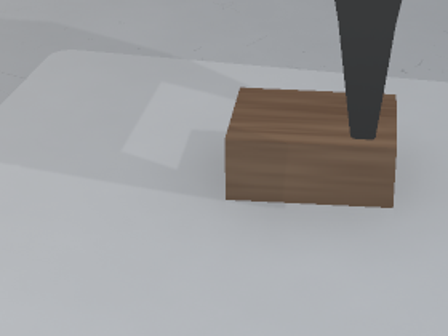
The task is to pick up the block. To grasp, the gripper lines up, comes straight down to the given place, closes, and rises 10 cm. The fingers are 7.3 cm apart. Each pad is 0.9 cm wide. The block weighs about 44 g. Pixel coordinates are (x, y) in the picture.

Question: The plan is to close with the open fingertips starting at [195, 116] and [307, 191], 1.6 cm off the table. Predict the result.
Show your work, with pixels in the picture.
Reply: Way in: clear.
The fingers overlap it by 1.0 cm from their tips.
They meet a corner or a slope.
That's too steep for friction to hold.
Answer: It slips out as the fingers close.
